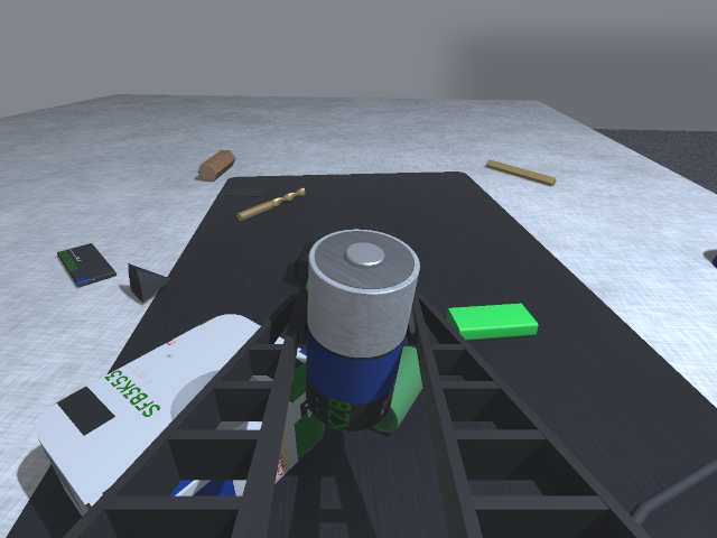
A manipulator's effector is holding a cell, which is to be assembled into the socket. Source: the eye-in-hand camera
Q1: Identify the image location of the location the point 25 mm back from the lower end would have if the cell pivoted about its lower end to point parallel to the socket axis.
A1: [348, 326]

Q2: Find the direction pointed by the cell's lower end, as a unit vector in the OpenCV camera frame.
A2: [-0.09, 0.81, 0.58]

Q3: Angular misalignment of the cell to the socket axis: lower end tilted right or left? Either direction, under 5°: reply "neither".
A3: neither

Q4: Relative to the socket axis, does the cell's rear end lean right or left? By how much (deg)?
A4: 3° right

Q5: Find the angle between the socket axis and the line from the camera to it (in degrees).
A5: 46

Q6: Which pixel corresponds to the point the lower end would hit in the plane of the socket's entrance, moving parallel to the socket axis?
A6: [349, 397]

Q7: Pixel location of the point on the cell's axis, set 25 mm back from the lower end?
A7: [355, 333]

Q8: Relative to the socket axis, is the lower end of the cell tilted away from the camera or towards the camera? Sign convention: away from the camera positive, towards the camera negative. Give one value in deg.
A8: 8

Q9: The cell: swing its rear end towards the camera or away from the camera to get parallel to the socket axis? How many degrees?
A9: 8° away

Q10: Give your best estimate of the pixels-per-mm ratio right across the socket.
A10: 3.5

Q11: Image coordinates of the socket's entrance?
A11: [217, 399]

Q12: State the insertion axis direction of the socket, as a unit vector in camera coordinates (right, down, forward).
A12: [0.00, 0.88, 0.48]

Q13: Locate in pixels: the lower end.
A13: [348, 393]

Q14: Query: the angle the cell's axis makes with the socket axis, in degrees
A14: 8
